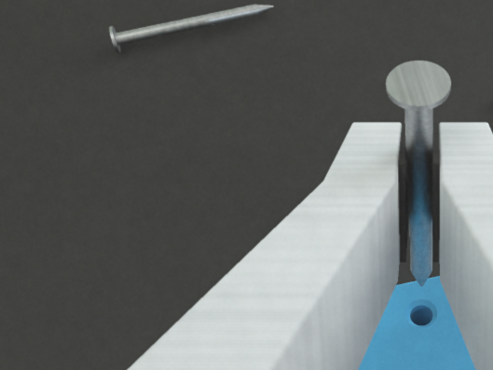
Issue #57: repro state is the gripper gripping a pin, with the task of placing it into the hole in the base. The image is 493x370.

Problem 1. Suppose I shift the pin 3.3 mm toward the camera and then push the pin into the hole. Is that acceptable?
Yes. It's already straight, so go ahead.
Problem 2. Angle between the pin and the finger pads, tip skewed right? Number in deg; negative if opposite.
0.0
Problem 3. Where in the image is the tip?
(421, 285)
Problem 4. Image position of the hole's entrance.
(421, 313)
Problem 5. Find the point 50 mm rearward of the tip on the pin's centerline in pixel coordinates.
(419, 127)
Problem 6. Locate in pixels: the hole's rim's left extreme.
(409, 313)
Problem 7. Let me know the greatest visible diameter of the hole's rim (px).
23 px
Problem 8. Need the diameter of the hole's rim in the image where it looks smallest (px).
20 px
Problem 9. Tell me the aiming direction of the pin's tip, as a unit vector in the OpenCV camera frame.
[0.00, 0.64, 0.76]
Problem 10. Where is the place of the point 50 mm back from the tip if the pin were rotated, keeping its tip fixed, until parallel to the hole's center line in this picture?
(419, 127)
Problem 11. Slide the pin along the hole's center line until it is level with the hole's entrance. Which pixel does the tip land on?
(421, 300)
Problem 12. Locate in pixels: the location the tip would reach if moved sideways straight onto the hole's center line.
(421, 298)
